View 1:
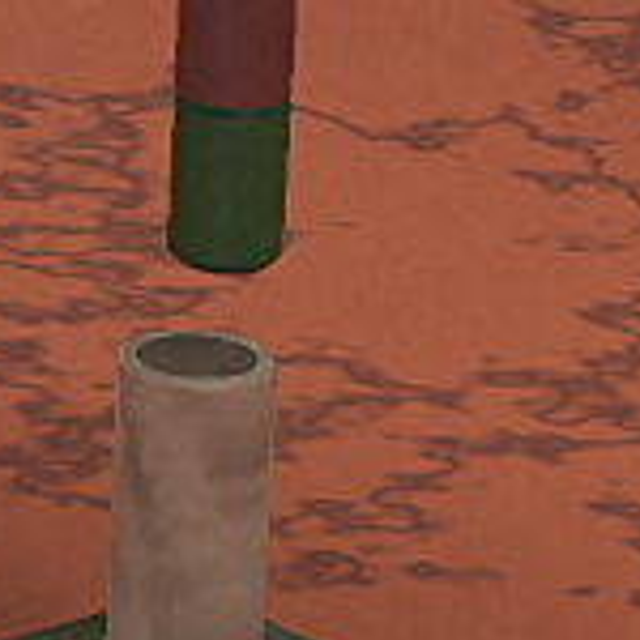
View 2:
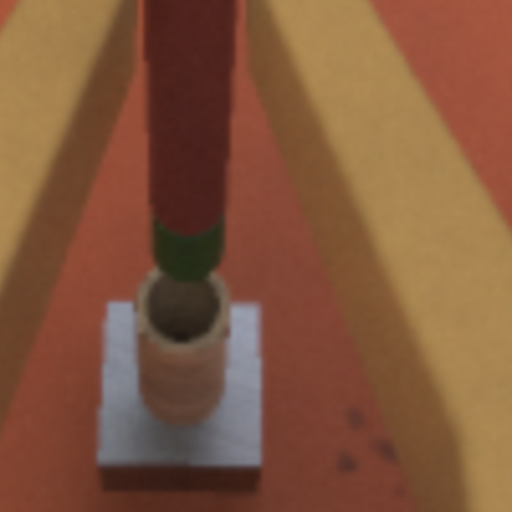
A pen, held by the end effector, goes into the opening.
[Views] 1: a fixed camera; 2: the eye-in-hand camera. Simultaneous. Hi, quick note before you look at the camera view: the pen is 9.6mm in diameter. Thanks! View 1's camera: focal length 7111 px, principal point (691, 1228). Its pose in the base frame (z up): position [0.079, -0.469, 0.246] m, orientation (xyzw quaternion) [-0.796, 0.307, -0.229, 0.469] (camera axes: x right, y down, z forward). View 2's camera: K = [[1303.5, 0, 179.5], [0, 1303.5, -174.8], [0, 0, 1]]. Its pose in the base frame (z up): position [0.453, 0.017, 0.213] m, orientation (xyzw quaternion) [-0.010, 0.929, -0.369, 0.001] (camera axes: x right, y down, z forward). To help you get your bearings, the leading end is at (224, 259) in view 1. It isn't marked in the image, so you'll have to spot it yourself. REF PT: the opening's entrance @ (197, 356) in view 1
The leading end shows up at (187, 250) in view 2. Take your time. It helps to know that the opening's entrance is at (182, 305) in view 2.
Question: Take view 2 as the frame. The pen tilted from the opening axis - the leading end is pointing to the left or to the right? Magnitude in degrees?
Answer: 0°
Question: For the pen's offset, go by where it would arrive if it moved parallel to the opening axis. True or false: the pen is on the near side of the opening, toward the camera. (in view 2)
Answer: False
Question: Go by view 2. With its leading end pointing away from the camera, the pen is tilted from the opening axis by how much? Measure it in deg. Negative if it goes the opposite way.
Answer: 0
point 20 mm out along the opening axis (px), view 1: (208, 124)
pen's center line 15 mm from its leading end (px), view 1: (233, 83)
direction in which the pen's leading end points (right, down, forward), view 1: [-0.08, 0.89, 0.45]
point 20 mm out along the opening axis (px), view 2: (183, 237)
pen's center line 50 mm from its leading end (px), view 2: (189, 35)
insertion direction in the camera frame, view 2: [-0.01, 0.69, 0.73]
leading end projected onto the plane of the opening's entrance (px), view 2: (187, 282)
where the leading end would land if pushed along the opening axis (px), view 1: (218, 369)
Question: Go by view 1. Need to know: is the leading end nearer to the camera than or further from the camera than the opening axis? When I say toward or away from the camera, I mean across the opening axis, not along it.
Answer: nearer
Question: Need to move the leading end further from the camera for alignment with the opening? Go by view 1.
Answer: yes
